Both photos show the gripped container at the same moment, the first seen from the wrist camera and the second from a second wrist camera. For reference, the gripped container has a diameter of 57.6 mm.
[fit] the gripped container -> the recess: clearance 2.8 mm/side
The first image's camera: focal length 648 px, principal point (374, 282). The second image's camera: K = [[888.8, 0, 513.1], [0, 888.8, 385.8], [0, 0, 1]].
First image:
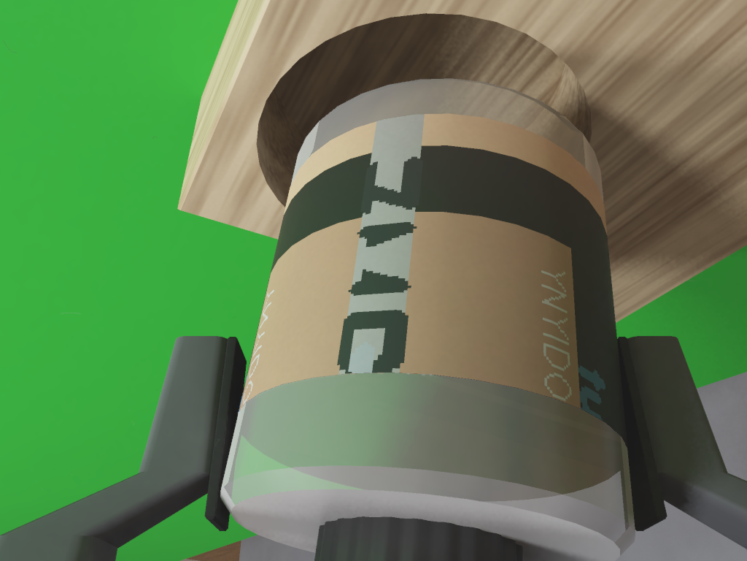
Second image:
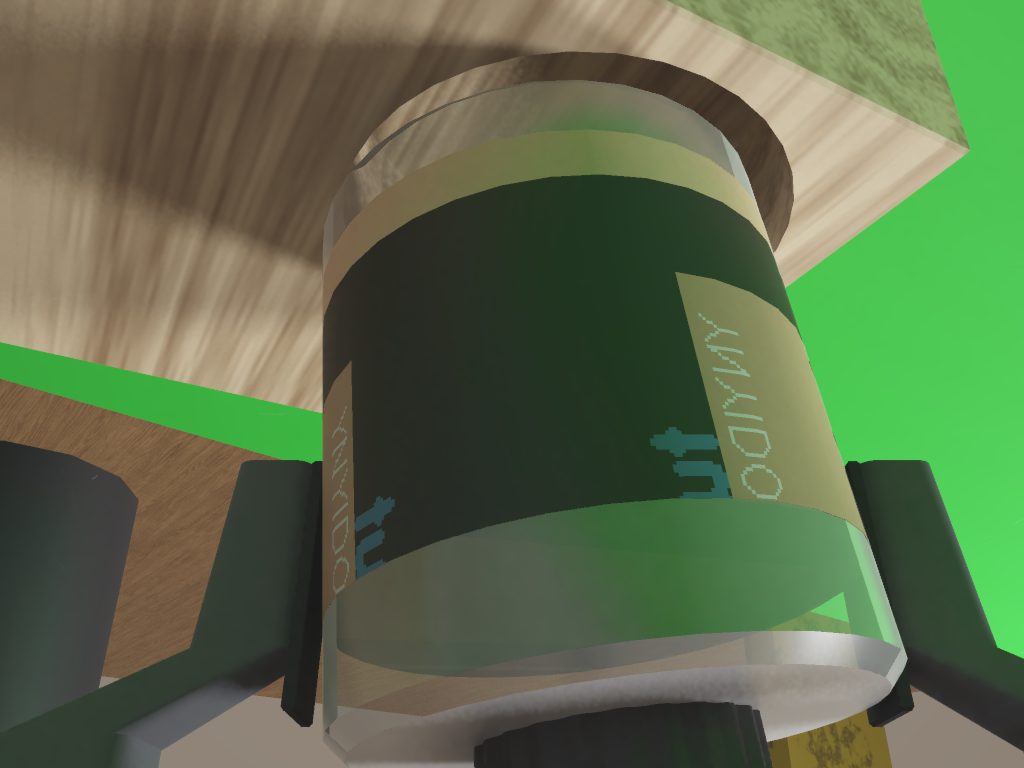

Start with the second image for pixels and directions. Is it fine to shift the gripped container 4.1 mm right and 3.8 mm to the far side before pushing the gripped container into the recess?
No. Swing the gripped container's rear end 6° left, pivoting on its leading end. Then make that move, and slide it straight in.
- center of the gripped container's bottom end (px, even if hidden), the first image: (443, 189)
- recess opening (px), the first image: (421, 159)
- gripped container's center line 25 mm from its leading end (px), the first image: (436, 300)
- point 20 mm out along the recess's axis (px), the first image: (426, 243)
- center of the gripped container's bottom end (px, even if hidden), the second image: (536, 239)
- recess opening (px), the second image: (565, 231)
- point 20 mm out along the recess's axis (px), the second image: (570, 350)
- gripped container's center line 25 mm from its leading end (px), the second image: (561, 396)
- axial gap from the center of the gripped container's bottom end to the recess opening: 4.4 mm
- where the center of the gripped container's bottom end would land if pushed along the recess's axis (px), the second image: (536, 214)
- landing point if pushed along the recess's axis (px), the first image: (442, 172)
